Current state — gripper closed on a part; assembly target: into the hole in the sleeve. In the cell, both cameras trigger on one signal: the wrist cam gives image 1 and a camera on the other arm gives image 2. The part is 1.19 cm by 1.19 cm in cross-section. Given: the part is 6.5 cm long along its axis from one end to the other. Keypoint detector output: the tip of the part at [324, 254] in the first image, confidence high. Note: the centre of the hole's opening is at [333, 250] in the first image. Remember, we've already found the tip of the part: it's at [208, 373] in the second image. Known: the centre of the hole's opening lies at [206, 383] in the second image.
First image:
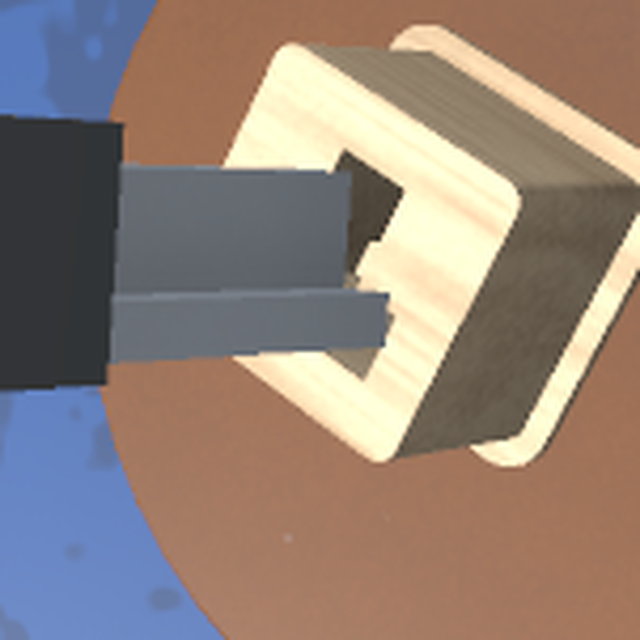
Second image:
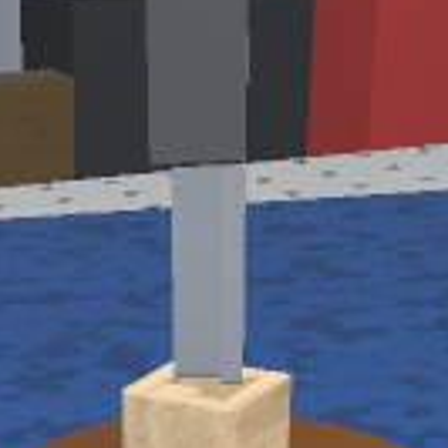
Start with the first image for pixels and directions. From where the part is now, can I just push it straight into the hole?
Not yet. Twist the part 26° clockwise, as seen from its rear end. Then slide it straight in.
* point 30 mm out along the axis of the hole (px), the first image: [72, 266]
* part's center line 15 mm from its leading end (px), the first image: [194, 256]
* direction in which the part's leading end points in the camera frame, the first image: [0.67, 0.00, 0.75]
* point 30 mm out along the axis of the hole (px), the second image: [211, 217]
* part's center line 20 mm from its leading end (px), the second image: [208, 265]
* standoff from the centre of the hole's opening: 0.0017 m
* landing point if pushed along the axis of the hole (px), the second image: [207, 382]
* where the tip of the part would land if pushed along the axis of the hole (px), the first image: [337, 253]
